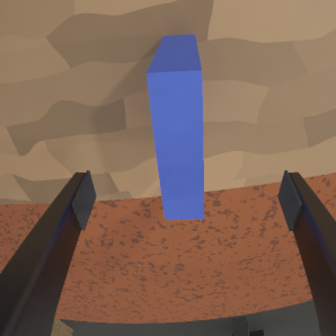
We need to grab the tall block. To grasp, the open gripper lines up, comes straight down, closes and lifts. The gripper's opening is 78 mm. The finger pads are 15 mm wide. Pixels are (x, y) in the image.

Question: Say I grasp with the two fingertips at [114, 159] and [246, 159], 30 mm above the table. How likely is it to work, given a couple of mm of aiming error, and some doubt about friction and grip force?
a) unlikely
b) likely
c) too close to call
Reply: b
